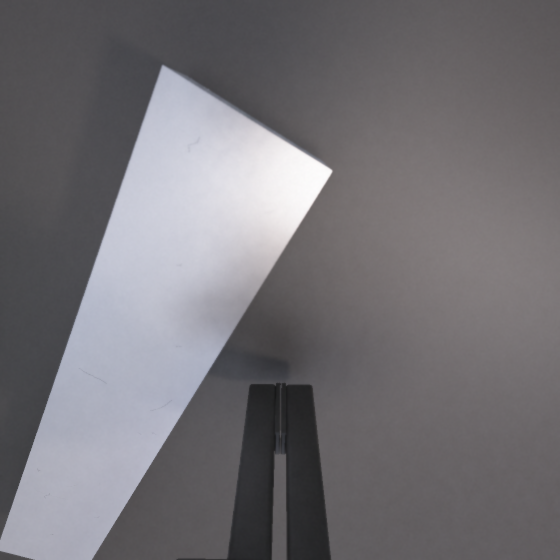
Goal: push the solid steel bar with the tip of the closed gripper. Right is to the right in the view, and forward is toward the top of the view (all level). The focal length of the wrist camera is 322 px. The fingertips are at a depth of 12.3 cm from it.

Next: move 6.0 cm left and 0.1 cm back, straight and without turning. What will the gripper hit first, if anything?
The solid steel bar

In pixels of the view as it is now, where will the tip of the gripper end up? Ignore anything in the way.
(126, 393)

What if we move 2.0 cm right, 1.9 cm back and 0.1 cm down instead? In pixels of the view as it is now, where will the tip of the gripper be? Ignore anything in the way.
(330, 424)

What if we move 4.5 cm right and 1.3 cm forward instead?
(404, 366)
